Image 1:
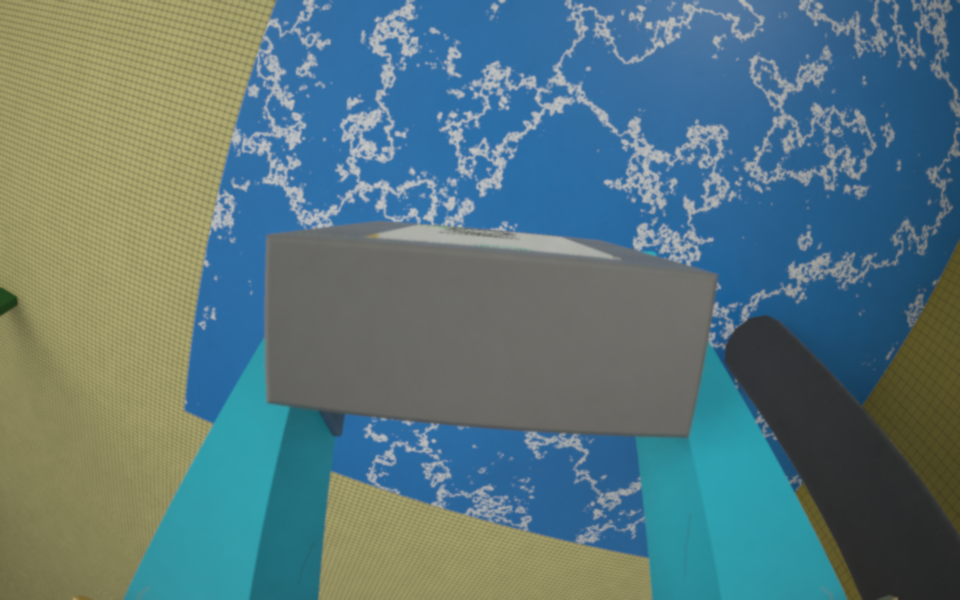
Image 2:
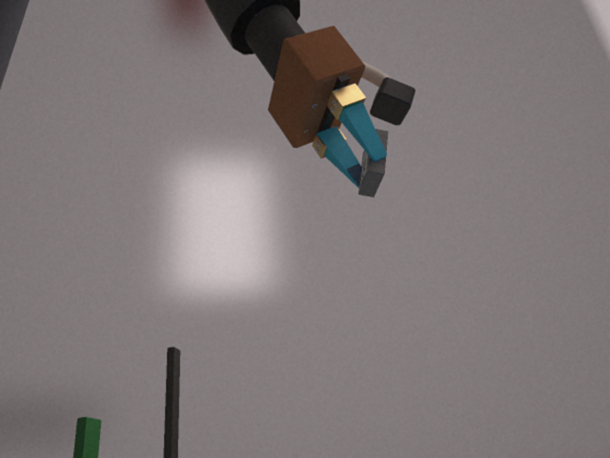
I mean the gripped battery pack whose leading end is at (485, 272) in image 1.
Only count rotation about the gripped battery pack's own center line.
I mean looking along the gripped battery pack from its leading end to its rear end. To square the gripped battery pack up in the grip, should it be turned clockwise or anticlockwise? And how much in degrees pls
5 deg clockwise
